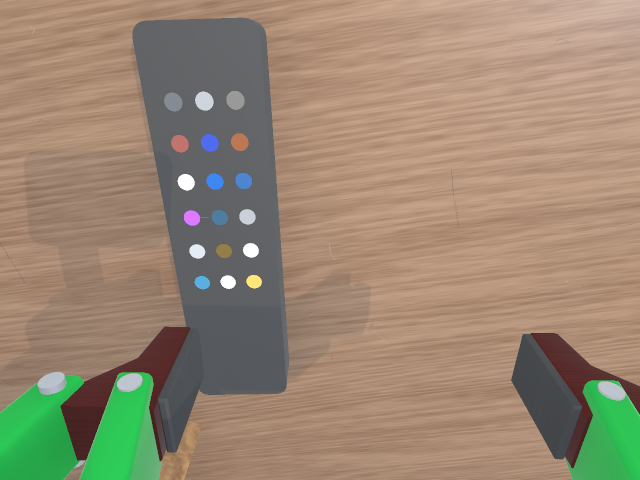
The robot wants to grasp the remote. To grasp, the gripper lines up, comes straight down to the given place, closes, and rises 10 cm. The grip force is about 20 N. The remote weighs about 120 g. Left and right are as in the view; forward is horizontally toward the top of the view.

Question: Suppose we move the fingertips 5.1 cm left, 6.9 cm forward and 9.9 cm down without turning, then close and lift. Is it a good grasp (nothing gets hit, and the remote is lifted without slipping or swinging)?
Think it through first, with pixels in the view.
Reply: Open fingertips: [117, 44] and [316, 47]
Their height above the table: 0.7 cm
Way in: clear.
The fingers overlap it by 1.2 cm from their tips.
Width at the pads: 4.6 cm
Once gripped, the pads press on it head-on.
Weight: about 120 g
Center of mass: [227, 234], 7.9 cm horizontally from the middle of where it's gripped
The pads can hold that.
Answer: Yes
